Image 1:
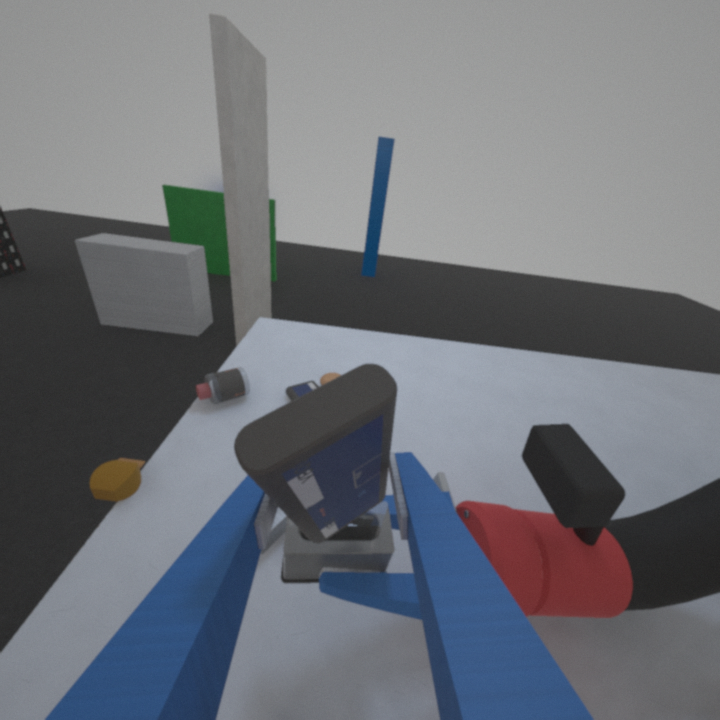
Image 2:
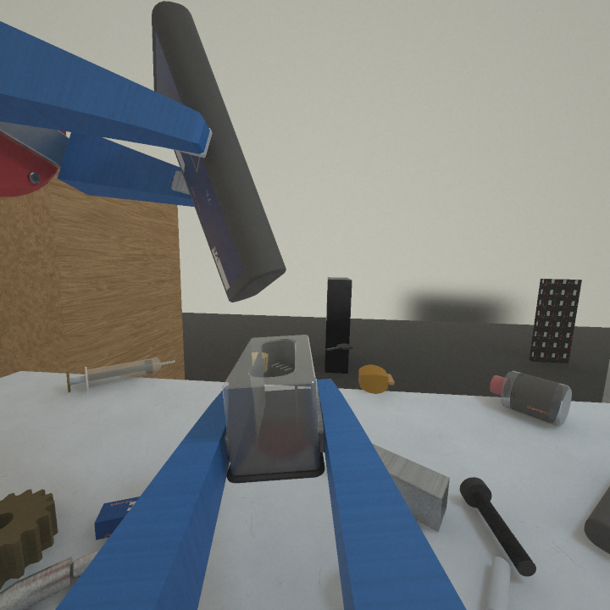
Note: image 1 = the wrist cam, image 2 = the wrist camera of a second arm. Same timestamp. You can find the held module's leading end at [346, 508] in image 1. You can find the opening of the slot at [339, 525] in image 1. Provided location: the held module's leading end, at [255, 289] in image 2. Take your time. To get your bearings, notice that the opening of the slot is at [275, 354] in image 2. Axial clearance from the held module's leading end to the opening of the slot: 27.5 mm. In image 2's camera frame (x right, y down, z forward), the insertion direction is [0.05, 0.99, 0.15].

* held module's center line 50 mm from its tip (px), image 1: [337, 475]
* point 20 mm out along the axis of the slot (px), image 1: [343, 505]
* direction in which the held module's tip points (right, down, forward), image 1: [0.03, 0.60, 0.80]
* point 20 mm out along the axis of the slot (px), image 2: [272, 306]
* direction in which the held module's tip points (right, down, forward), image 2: [0.35, 0.94, -0.03]
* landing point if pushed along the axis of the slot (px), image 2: [260, 355]
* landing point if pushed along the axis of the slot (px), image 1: [340, 536]
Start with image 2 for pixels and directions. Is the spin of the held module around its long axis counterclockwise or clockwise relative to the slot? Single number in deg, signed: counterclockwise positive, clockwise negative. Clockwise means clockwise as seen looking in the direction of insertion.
+29
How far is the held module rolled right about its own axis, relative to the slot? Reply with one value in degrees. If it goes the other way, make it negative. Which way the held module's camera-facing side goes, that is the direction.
+29
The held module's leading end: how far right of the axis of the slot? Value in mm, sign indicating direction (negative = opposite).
-6.1
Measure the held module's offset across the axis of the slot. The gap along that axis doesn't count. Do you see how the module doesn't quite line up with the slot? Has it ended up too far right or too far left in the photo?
It's ended up too far left.
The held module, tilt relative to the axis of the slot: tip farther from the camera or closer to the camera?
closer
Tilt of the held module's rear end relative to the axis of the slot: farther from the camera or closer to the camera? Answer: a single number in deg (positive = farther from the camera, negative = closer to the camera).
+13
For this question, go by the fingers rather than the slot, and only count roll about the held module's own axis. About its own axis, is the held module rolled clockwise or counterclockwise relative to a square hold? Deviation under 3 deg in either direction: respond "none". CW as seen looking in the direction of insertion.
counterclockwise
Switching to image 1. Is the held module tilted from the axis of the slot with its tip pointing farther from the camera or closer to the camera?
farther
